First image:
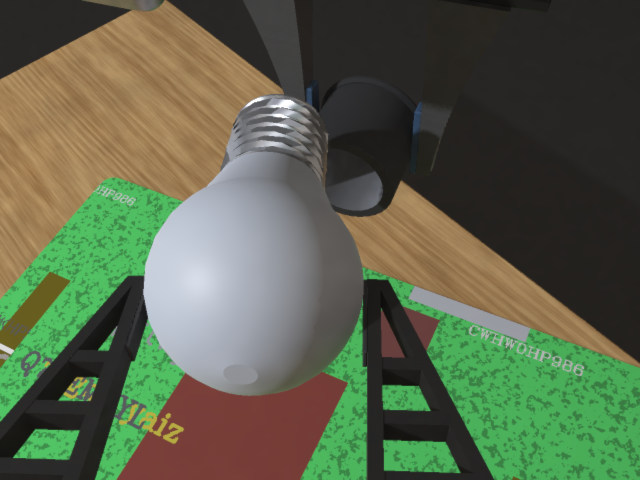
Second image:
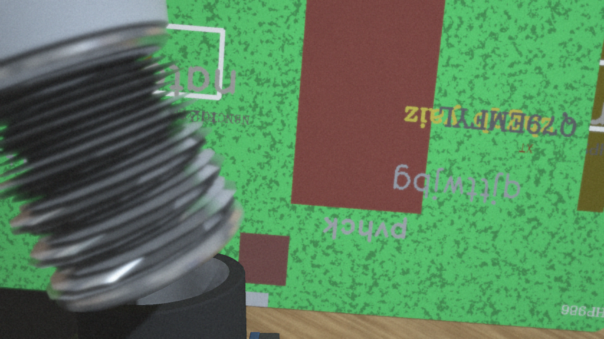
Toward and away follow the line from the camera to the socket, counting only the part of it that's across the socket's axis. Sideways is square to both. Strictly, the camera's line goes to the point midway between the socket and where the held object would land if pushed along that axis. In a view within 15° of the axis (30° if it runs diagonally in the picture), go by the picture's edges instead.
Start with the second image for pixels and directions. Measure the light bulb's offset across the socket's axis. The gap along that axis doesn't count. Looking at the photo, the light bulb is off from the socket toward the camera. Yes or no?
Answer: Yes

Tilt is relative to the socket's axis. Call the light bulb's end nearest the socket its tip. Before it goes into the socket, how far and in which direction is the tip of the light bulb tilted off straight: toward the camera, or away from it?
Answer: 2° away from the camera

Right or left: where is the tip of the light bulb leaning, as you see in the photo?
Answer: right

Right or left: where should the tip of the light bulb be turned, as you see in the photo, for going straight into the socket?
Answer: left

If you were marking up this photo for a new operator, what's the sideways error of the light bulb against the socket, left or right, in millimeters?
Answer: Left, 0.8 mm

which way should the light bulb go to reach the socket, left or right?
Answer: right

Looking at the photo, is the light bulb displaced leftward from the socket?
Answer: Yes
